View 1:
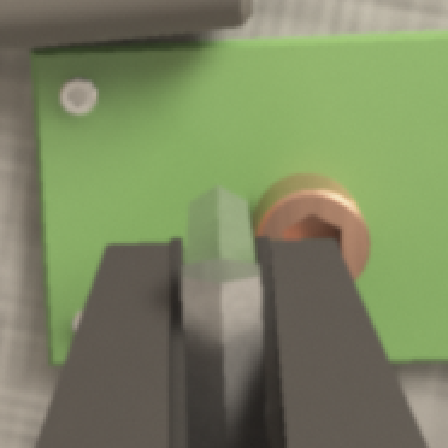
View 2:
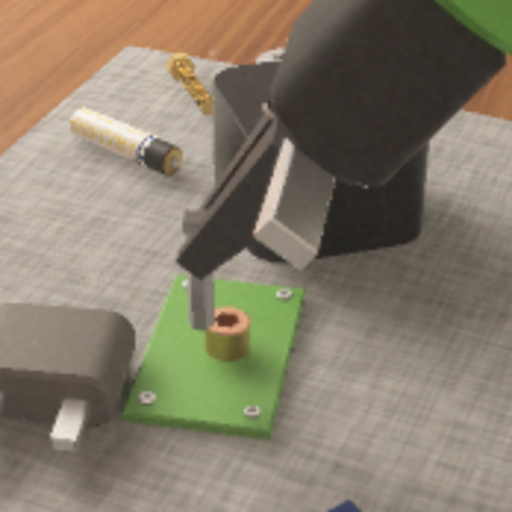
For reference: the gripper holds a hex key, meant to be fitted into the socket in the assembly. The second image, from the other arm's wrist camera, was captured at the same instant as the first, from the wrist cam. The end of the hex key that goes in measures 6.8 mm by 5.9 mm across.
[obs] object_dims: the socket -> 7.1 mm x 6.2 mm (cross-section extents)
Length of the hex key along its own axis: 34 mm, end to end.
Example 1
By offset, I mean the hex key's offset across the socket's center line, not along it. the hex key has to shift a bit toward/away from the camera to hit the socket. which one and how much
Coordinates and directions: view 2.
away, 8.7 mm

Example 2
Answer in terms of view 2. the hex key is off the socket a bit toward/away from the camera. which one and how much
toward, 8.7 mm

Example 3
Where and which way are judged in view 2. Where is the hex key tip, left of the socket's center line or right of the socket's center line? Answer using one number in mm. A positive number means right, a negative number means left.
-6.7
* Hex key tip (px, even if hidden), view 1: (218, 216)
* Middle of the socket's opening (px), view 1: (313, 245)
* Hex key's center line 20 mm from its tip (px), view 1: (220, 272)
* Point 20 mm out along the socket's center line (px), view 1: (332, 304)
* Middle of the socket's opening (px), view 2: (227, 320)
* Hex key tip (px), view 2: (201, 324)
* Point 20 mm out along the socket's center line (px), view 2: (227, 257)
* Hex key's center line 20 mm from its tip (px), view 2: (200, 259)
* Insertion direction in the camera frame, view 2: [0.03, 0.75, 0.66]
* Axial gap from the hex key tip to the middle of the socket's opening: 5.4 mm
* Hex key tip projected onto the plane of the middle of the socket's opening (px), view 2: (201, 340)
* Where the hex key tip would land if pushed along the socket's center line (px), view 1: (218, 204)
